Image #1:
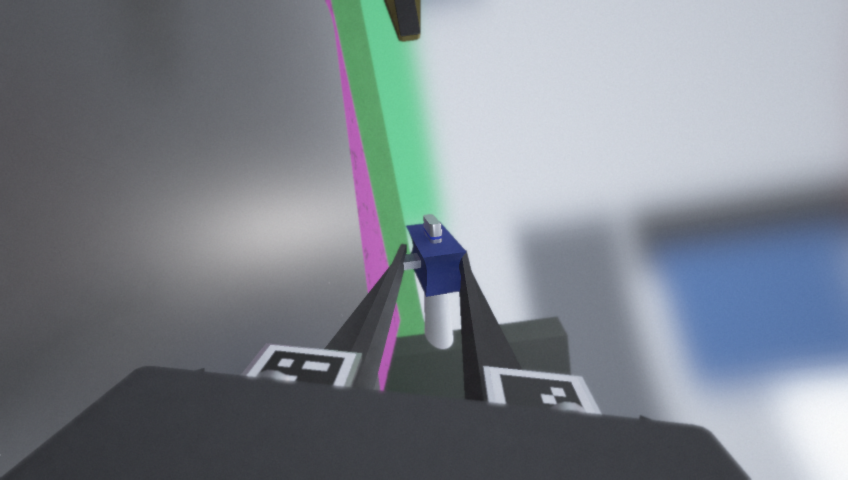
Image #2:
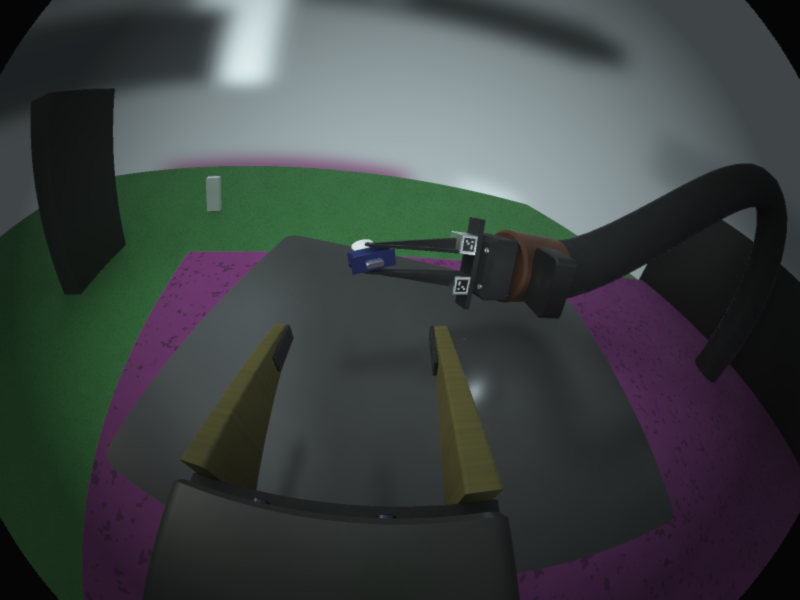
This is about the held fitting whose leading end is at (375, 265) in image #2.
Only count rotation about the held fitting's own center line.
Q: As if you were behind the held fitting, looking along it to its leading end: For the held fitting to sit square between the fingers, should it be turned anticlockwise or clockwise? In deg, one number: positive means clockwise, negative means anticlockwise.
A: -15

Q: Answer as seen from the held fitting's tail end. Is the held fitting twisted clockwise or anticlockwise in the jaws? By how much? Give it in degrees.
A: 15° clockwise

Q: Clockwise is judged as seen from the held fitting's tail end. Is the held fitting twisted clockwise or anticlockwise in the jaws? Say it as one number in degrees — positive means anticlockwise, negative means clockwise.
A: -15

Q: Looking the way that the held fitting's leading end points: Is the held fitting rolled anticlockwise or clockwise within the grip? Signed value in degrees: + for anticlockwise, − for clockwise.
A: -15
